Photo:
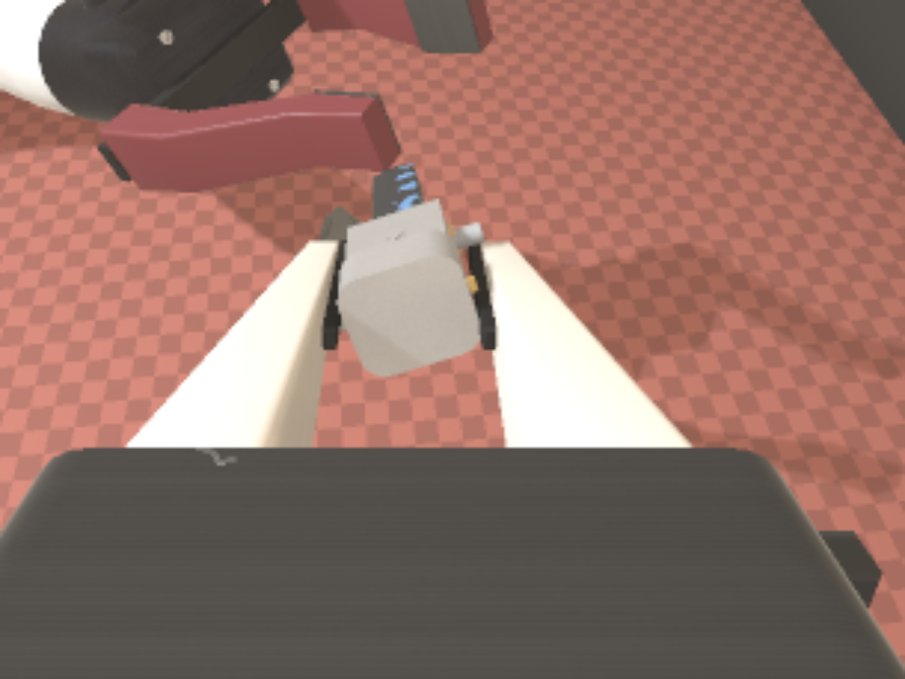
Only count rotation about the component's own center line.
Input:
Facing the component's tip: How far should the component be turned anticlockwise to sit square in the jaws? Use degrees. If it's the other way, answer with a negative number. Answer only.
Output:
18
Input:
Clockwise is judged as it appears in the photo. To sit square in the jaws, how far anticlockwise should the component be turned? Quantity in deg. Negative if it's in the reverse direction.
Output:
-18
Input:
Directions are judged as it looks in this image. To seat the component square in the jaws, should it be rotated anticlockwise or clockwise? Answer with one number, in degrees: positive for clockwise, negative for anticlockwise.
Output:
18
